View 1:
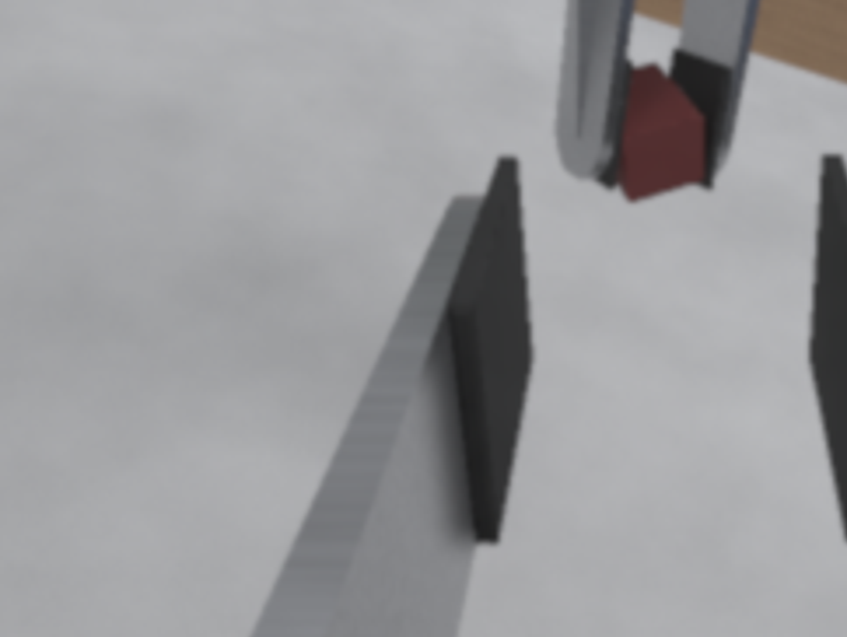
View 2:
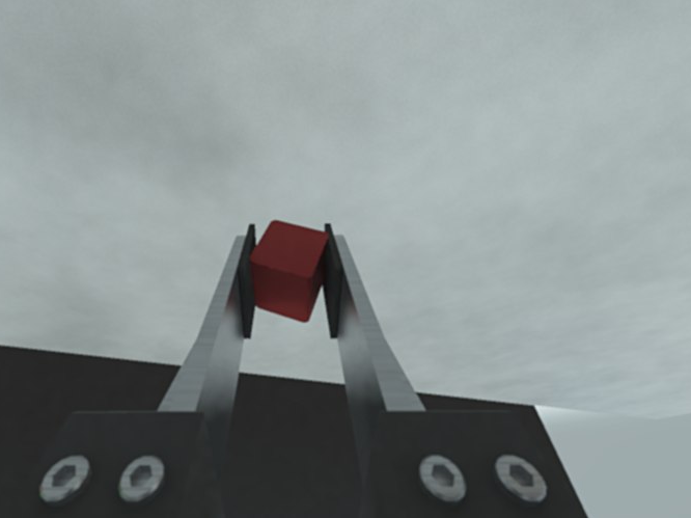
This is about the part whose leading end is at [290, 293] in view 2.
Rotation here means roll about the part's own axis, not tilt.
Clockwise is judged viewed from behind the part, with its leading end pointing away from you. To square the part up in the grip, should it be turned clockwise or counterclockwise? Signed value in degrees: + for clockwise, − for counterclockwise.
-20

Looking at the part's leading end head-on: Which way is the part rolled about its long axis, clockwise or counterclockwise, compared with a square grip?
Counterclockwise

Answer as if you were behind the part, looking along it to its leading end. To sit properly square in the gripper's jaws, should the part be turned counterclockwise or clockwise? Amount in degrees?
Counterclockwise, 20°
